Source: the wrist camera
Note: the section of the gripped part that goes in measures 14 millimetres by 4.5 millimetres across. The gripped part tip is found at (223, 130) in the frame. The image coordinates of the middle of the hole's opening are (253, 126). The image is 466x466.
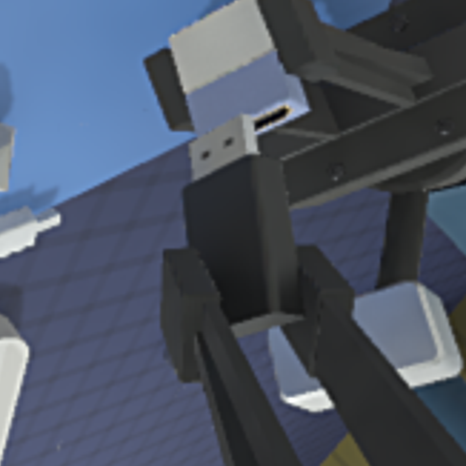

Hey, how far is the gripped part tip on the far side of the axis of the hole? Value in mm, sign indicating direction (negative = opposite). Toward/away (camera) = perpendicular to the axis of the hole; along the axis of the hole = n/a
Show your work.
Leading end at (223, 130), hole at (253, 126)
Gap along the axis ≈ 1.2 mm
Pushed straight in, it lands at (221, 124)
Its miss has a component of 10.8 px nearer to the camera
Scale that way ≈ 2.05 px/mm
Offset = 10.8 / 2.05 = 5.3 mm
Answer: -5.3
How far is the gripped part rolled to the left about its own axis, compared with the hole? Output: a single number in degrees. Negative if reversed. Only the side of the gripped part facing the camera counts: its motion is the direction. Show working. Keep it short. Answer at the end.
Across its leading end, its midline runs from (198, 144) to (250, 114)
Matched to the hole, that would run from (190, 141) to (258, 118)
So it's rolled about 20° to the left
Answer: 20
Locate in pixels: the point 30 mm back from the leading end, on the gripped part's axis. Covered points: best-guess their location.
(244, 285)
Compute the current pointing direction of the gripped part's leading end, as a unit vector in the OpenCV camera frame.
[-0.04, -0.93, 0.38]
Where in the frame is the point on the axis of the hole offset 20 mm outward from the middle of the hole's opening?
(284, 222)
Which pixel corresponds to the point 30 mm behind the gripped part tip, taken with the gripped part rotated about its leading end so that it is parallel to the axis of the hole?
(270, 282)
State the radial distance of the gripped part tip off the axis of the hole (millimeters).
7.6 mm
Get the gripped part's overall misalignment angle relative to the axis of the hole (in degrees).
9°
